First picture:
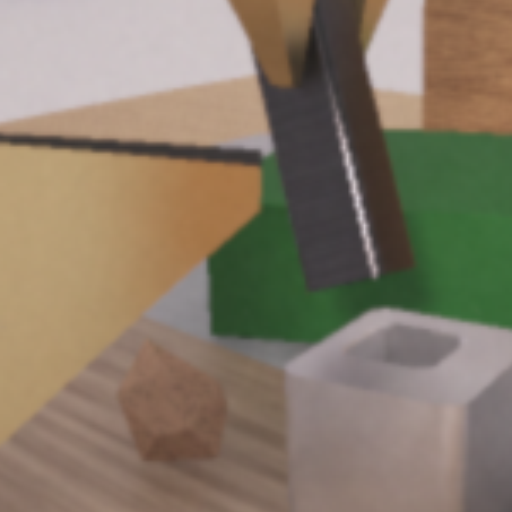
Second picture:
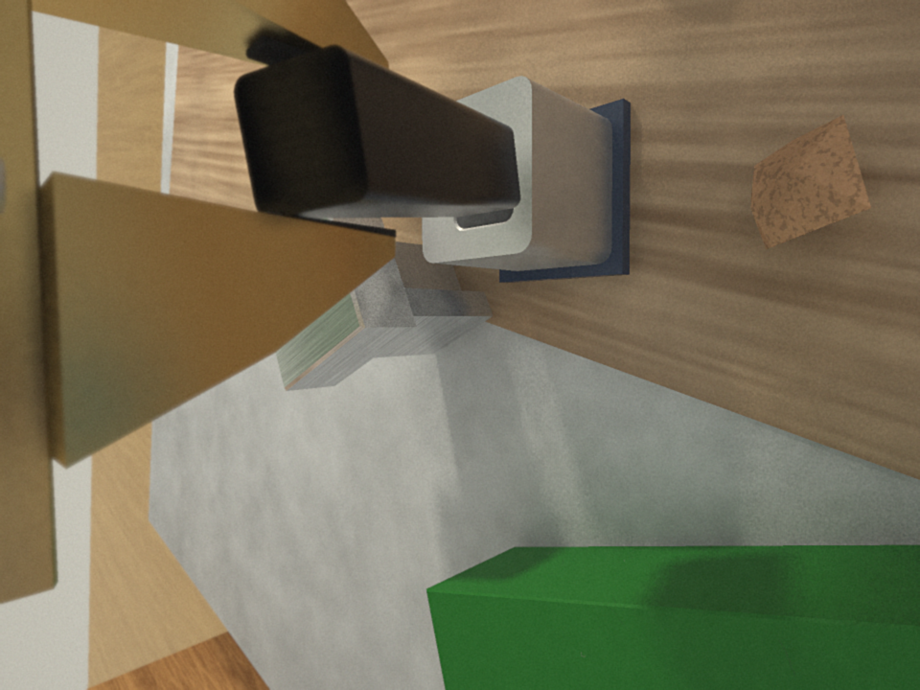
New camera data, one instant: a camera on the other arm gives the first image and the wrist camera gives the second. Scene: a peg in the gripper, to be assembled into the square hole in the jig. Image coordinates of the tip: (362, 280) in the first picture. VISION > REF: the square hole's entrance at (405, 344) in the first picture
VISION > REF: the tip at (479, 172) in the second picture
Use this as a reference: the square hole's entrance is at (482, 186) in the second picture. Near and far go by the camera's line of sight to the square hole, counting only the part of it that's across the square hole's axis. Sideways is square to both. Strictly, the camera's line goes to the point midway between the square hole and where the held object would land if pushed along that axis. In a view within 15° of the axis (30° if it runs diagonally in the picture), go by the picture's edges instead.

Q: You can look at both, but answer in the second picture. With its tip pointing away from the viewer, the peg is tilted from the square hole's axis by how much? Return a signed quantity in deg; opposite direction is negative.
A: 23

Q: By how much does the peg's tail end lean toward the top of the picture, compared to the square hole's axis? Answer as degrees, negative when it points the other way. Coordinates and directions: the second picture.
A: -2

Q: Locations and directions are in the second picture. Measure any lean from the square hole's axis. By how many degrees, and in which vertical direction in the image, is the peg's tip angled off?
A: 2° up

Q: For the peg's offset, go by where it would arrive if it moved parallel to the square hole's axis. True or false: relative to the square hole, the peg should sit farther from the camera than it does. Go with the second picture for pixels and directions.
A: True
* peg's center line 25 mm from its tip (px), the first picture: (337, 174)
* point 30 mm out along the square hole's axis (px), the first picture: (406, 218)
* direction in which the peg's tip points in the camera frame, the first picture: [0.23, 0.97, 0.03]
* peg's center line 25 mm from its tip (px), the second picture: (438, 164)
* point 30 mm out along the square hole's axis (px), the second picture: (401, 166)
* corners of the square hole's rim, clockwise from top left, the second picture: (454, 156), (512, 138), (512, 220), (455, 230)
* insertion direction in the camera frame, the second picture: [0.70, -0.04, 0.71]
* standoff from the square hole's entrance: 14 mm
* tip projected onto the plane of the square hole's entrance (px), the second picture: (512, 182)
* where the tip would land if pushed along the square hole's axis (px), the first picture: (362, 335)
